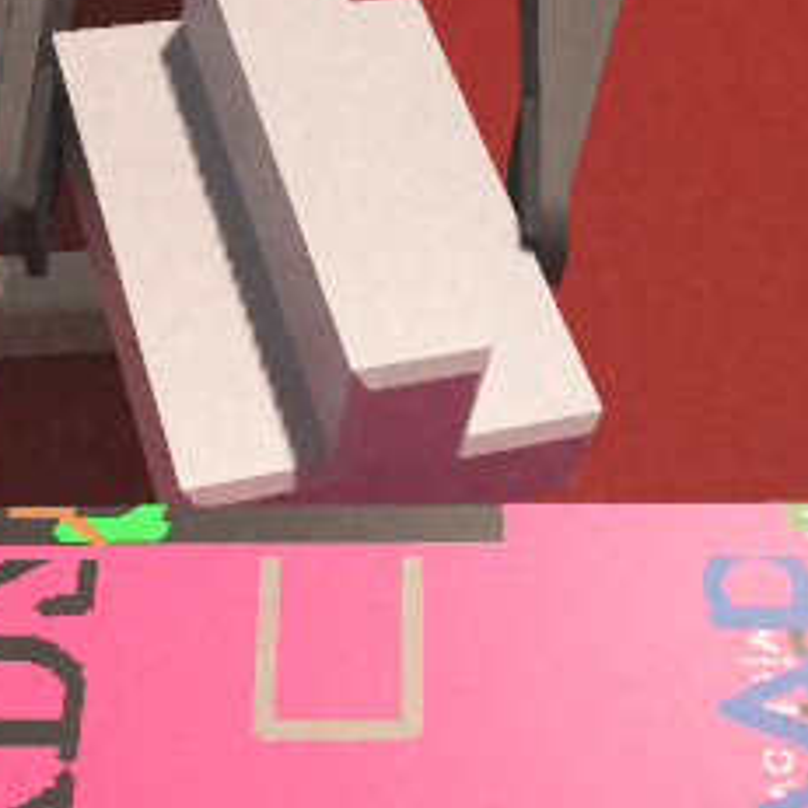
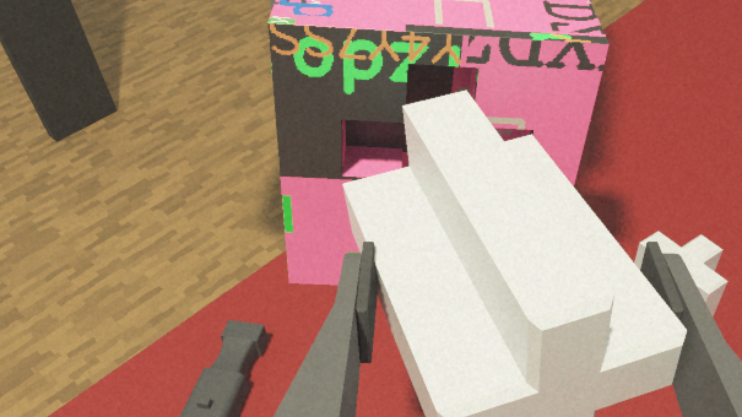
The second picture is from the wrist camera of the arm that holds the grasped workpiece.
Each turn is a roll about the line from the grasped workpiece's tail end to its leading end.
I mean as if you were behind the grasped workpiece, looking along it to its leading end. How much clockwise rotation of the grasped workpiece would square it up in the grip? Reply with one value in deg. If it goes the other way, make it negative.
4

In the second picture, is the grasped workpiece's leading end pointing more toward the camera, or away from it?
away
